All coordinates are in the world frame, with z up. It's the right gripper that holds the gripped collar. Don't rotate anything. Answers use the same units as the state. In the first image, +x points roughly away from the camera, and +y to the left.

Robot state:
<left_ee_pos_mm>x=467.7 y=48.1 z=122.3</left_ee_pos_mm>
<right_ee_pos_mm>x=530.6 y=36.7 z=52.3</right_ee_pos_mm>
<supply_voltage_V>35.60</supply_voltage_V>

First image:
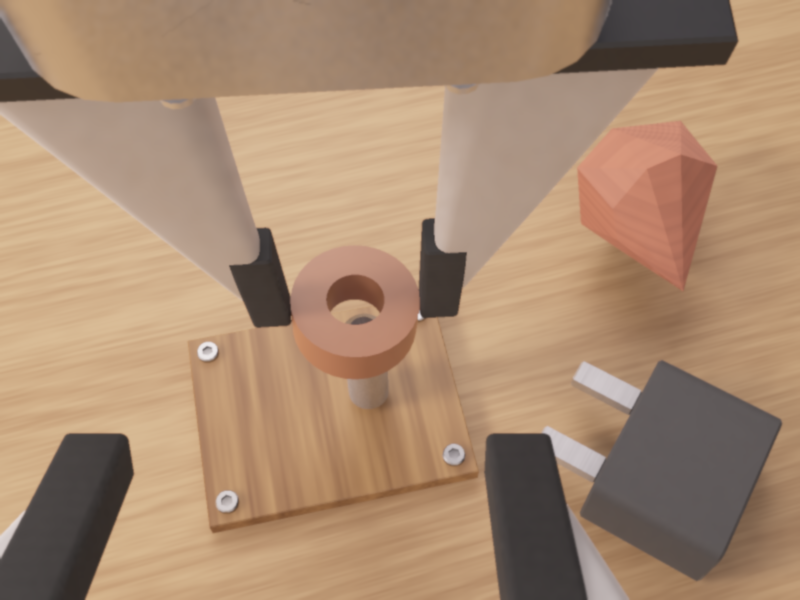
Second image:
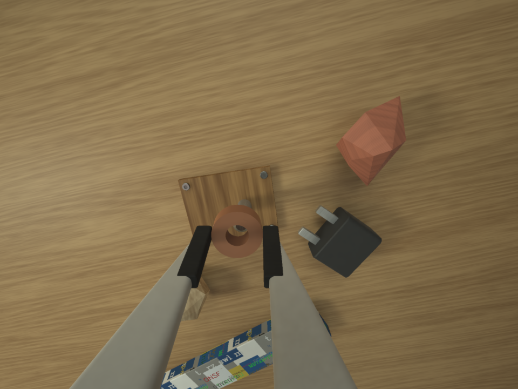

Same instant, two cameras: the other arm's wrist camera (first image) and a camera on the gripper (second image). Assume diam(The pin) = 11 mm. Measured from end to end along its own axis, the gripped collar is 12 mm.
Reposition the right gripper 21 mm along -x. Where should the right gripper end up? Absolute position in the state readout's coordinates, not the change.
x=509.6 y=36.7 z=52.3
